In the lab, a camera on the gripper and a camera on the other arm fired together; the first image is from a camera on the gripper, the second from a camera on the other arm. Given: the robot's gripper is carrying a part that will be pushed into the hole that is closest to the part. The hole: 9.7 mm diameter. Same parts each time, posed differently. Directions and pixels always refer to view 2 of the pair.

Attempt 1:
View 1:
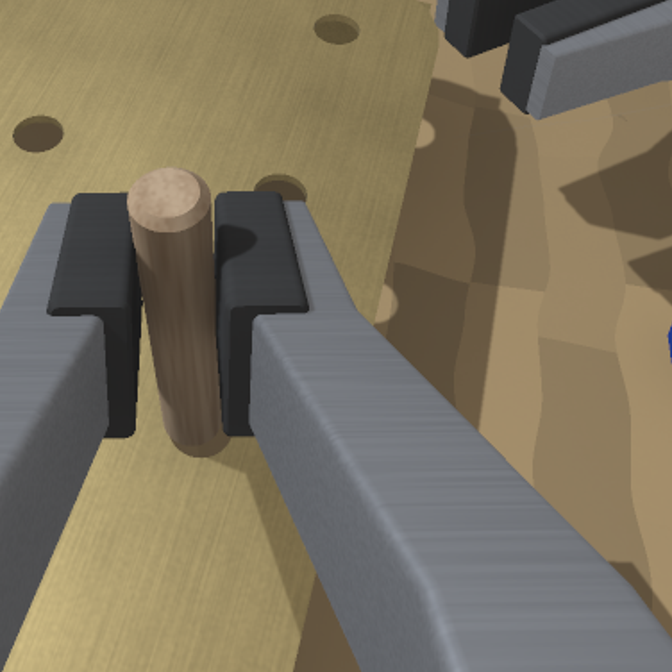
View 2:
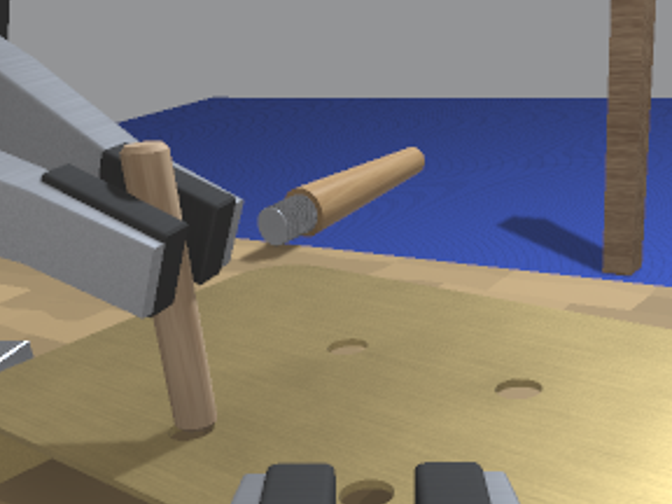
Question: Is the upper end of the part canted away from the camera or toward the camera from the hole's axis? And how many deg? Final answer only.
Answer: 2.5° away
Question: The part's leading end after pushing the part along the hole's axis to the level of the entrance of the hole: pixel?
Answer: (197, 426)
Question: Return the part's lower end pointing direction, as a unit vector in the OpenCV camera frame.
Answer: [0.08, 0.88, 0.47]

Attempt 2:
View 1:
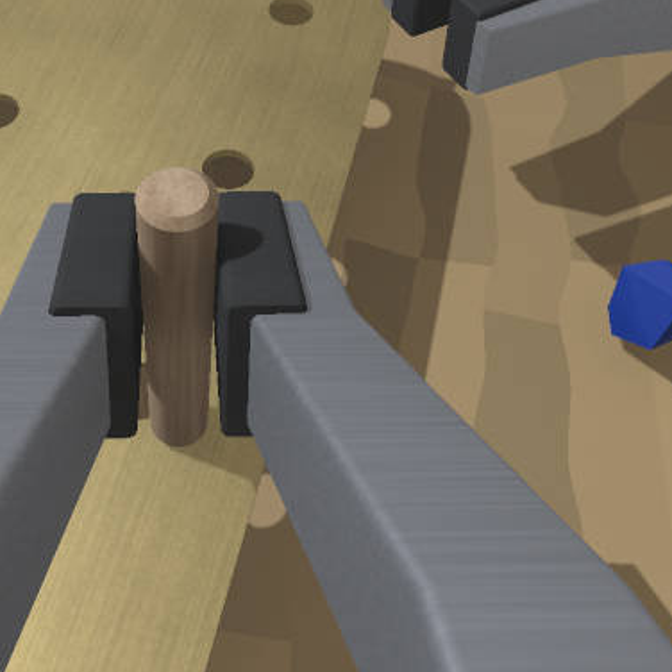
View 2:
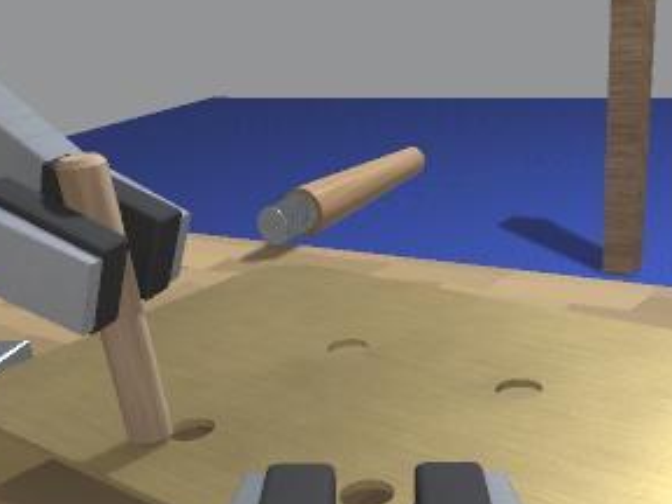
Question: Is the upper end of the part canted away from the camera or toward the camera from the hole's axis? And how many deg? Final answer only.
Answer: 0.0°
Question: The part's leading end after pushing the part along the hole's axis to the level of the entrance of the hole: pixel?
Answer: (152, 440)
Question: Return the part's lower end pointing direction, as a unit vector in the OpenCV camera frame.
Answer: [0.10, 0.85, 0.52]

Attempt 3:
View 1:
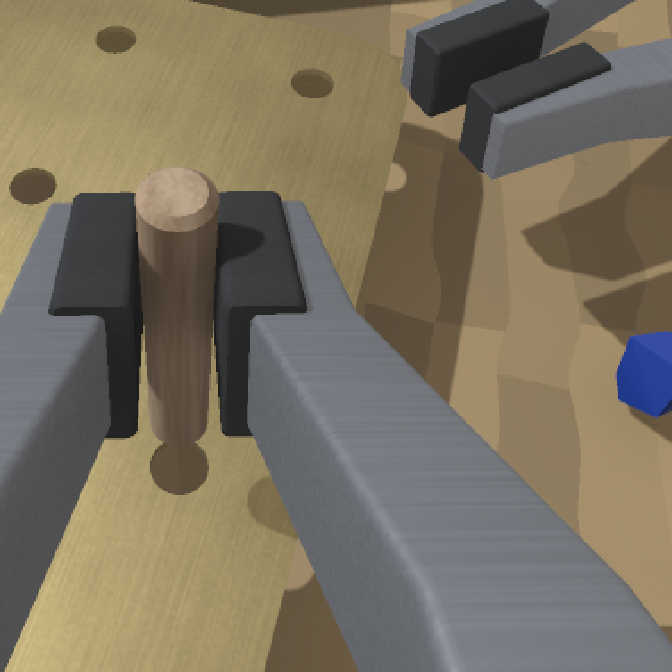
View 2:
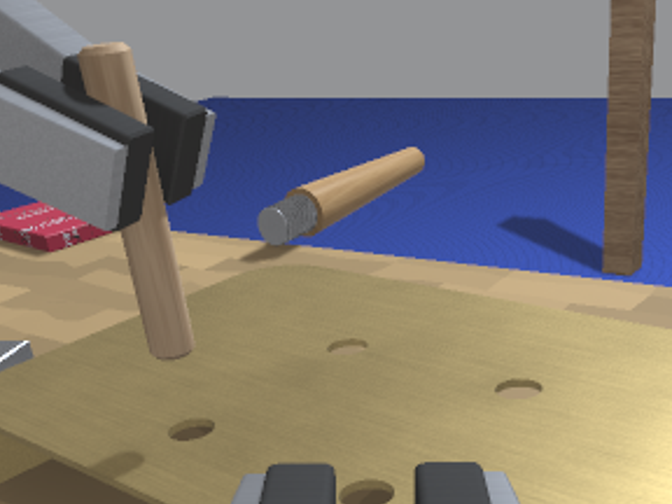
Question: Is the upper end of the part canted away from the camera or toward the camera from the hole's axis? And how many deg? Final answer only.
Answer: 0.0°
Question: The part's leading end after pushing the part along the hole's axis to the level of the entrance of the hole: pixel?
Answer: (191, 429)
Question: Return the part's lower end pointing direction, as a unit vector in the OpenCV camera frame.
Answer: [0.10, 0.85, 0.52]

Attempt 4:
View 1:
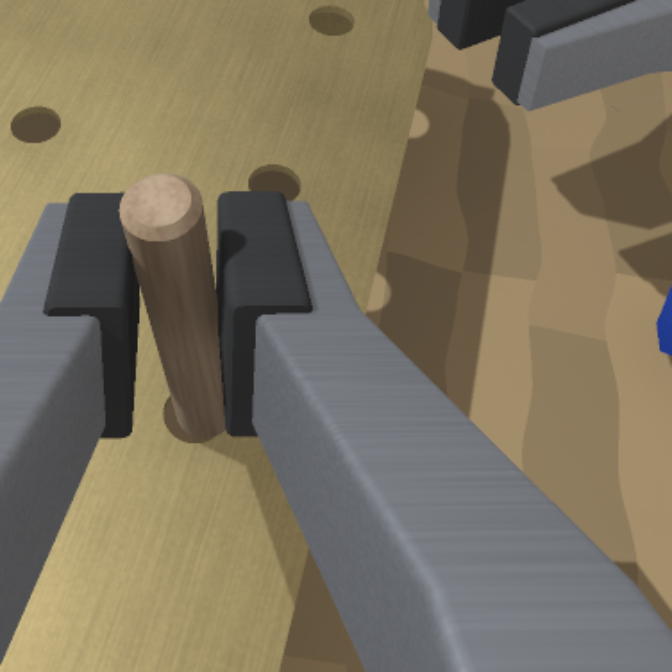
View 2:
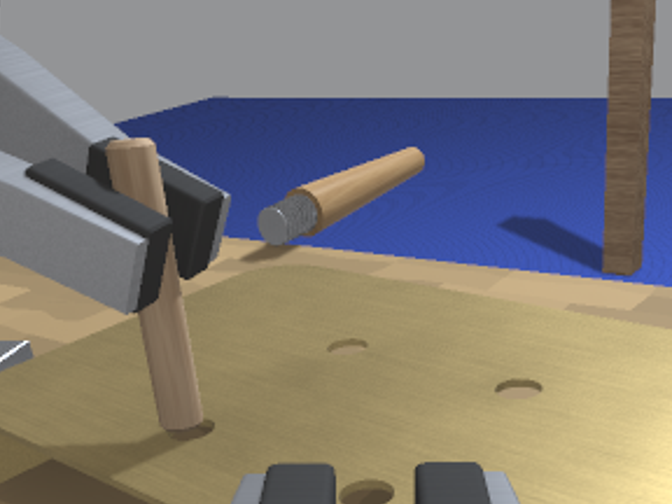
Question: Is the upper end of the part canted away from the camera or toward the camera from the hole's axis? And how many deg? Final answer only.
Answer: 5.9° away
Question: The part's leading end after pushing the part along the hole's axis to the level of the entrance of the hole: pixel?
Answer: (184, 432)
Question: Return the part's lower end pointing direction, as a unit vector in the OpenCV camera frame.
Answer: [0.08, 0.90, 0.42]

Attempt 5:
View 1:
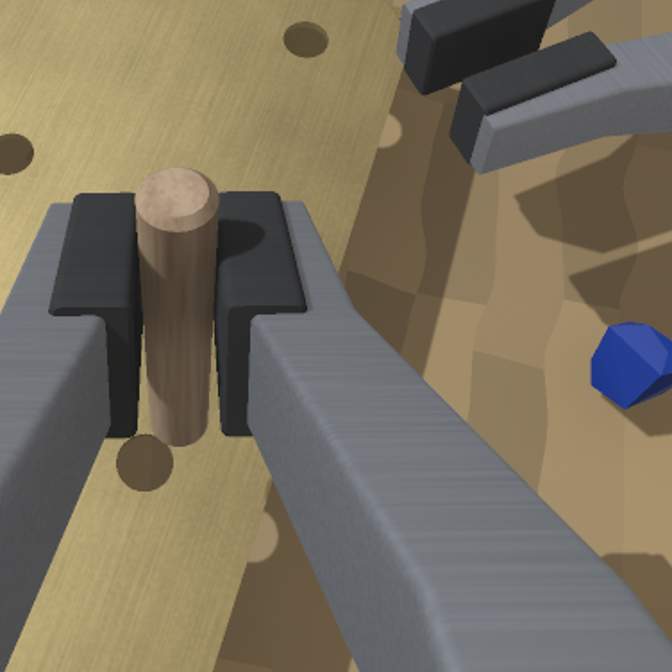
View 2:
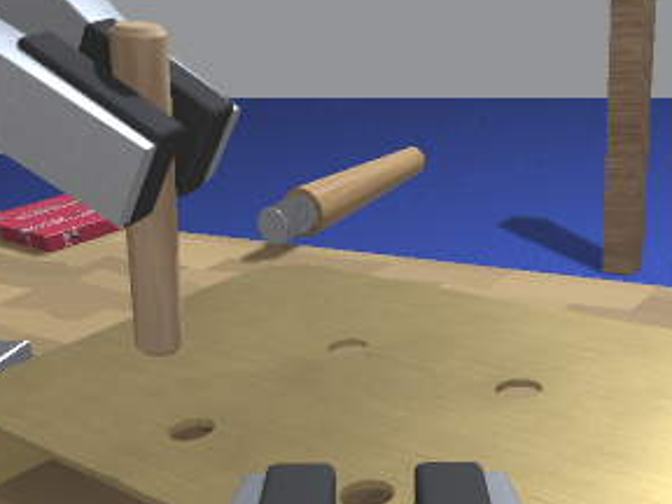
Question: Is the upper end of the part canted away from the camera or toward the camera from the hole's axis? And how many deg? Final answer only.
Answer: 6.8° toward
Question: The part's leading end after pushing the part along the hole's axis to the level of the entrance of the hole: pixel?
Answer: (182, 444)
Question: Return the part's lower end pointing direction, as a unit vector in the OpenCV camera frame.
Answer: [-0.08, 0.81, 0.58]
